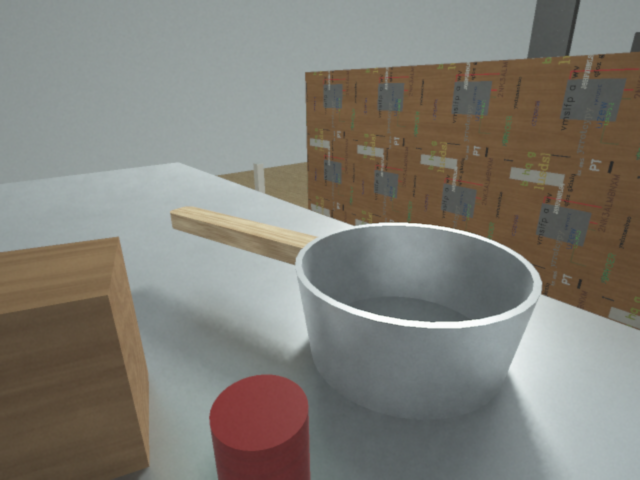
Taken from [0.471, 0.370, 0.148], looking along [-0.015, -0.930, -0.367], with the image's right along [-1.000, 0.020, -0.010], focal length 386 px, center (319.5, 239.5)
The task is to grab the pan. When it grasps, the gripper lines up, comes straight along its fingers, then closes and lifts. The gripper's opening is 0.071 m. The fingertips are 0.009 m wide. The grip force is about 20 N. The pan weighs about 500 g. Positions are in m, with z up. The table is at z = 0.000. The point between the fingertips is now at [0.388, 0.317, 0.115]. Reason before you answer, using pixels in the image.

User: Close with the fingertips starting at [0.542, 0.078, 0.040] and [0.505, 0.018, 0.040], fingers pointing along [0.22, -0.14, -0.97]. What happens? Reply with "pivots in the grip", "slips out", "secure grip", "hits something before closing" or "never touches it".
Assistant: Open fingertips: [225, 234] and [277, 211]
Their height above the table: 0.040 m
Way in: a finger hits the pan at [225, 223].
Answer: hits something before closing
